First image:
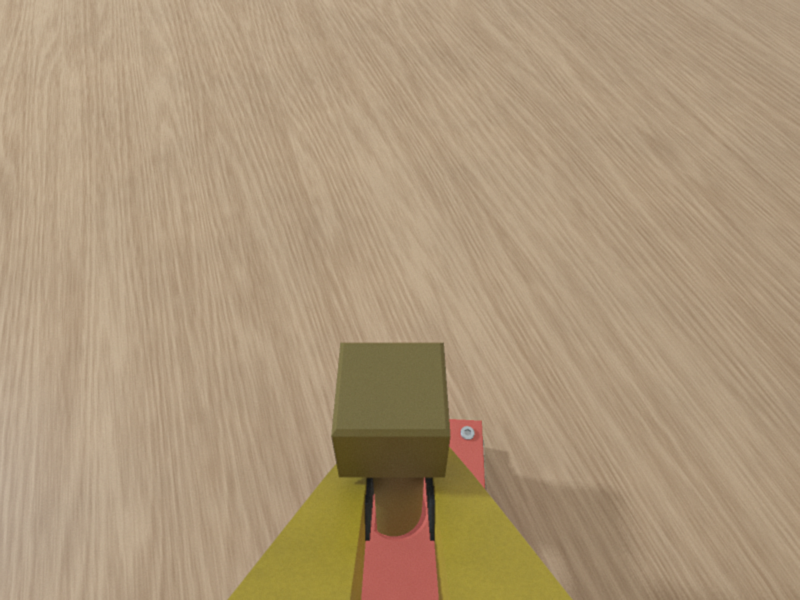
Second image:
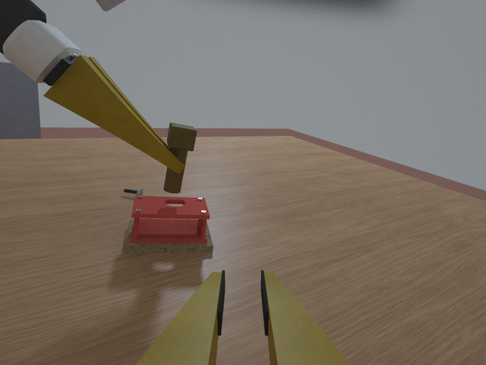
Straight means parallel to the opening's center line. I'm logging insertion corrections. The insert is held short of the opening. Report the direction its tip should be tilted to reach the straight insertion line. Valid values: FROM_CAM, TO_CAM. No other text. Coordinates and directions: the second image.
FROM_CAM
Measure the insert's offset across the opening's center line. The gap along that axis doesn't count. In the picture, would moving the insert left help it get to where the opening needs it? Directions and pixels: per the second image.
No
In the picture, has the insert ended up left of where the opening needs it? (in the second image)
Yes
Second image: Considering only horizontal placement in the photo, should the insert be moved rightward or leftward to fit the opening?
It should be moved rightward.
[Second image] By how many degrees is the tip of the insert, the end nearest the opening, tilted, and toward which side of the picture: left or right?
6° to the left
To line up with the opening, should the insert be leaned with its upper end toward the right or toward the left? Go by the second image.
Its upper end should be leaned toward the left.
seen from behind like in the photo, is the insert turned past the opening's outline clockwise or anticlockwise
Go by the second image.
anticlockwise
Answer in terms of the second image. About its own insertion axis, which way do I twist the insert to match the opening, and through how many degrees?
Clockwise, through 3 degrees.
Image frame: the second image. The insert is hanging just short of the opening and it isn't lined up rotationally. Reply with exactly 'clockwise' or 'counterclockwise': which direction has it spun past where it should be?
counterclockwise
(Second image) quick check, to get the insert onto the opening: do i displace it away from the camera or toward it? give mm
toward the camera, 0.9 mm
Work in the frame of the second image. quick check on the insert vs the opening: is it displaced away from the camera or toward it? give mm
away from the camera, 0.9 mm
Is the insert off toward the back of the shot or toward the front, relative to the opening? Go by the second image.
Toward the back
